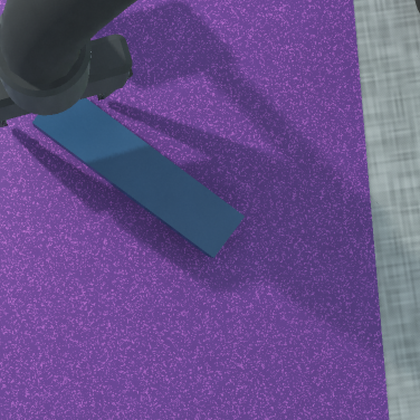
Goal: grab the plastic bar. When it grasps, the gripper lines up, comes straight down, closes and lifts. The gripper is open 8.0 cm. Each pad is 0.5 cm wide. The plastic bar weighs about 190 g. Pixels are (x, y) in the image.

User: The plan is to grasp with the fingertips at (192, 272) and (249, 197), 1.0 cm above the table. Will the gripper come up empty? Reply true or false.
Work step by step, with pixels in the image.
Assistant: Way in: clear.
The fingers overlap it by 1.6 cm from their tips.
Width at the pads: 4.2 cm
Once gripped, the pads press on it head-on.
Weight: about 190 g
Center of mass: (137, 170), 9.0 cm horizontally from the middle of where it's gripped
The pads can hold that.
Answer: false
